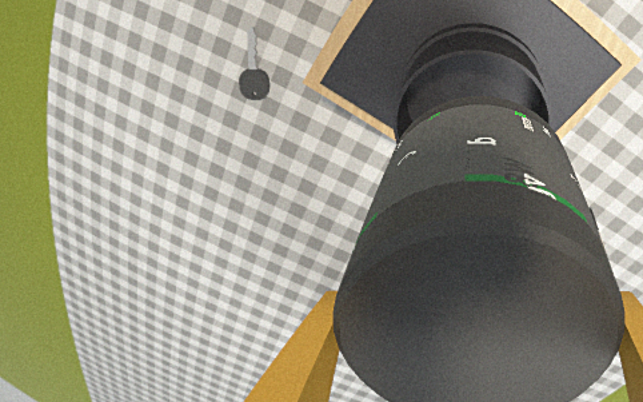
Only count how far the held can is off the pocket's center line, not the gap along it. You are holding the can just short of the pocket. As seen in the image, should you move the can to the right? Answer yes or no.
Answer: No
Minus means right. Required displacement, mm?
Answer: 2.5 mm
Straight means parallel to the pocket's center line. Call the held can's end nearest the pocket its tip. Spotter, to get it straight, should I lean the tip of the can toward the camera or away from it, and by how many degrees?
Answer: Toward the camera, 5°
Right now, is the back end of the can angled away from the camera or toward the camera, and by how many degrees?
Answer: Toward the camera, 5 degrees
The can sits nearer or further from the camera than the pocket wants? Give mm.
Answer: Nearer, 4.5 mm.
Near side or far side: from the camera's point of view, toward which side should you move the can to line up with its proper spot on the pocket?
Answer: Far side
